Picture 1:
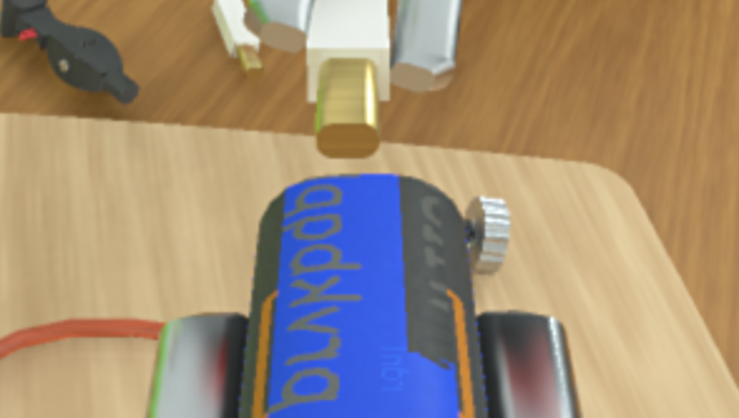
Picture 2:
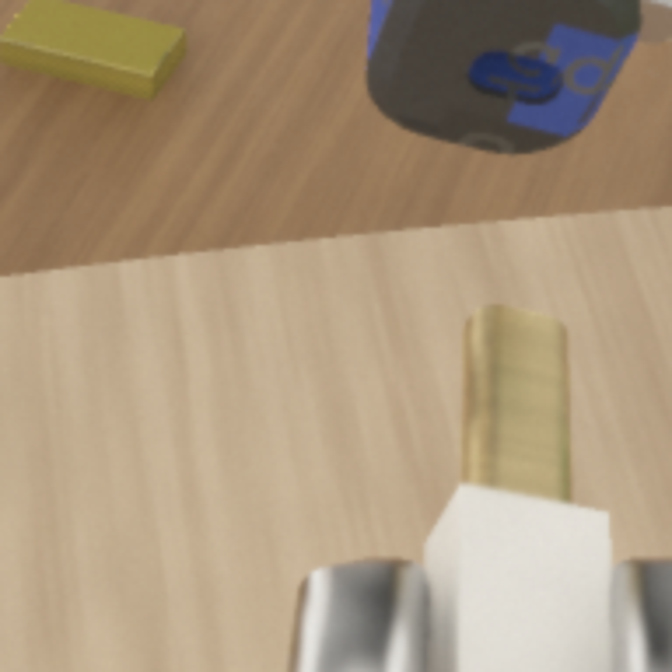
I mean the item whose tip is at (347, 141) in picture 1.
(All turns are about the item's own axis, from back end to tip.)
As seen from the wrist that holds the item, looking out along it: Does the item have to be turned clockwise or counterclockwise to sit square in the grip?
Counterclockwise
